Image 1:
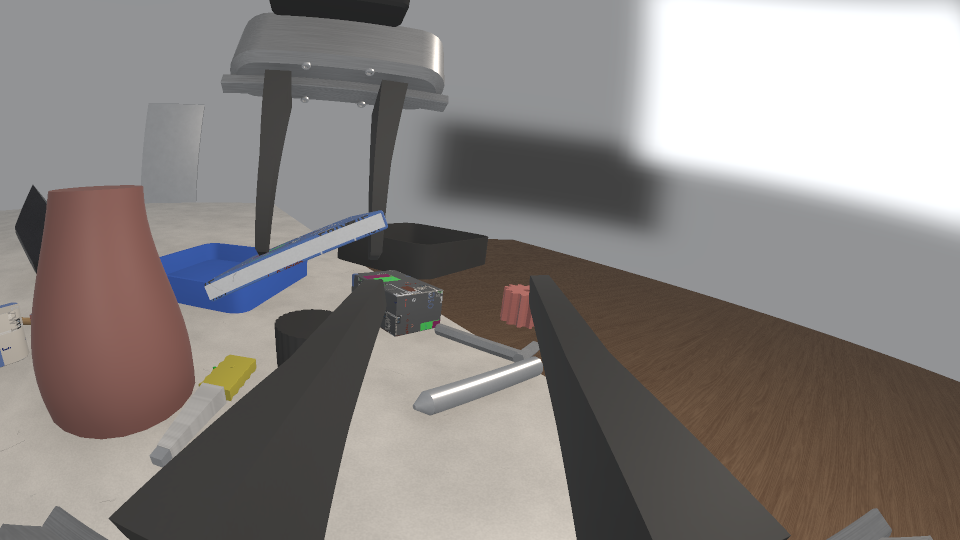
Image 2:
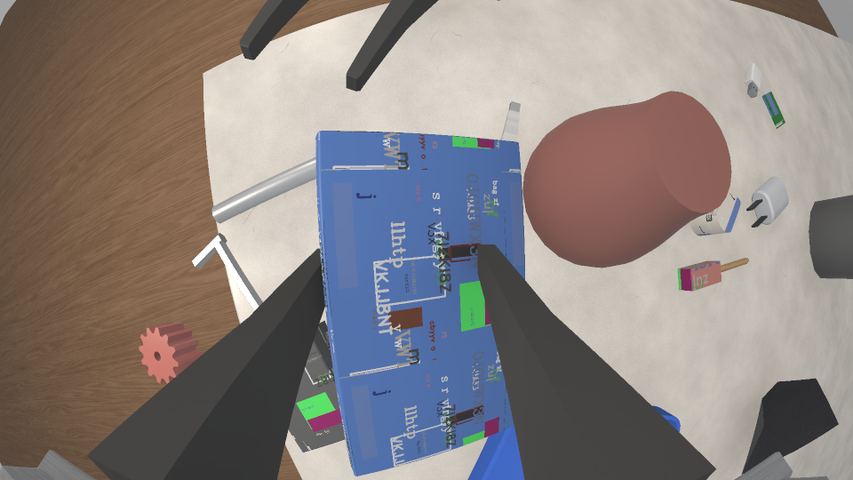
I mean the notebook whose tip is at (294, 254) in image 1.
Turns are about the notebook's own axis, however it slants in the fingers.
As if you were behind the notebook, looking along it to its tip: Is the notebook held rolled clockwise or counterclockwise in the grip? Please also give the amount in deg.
Clockwise, 24 degrees
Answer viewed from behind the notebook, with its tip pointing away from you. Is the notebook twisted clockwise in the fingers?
Yes
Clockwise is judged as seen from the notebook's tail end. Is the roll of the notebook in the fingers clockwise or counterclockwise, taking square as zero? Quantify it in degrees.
Clockwise, 24 degrees
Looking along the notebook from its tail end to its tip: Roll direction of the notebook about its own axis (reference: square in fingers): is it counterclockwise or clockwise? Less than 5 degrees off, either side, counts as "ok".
Clockwise
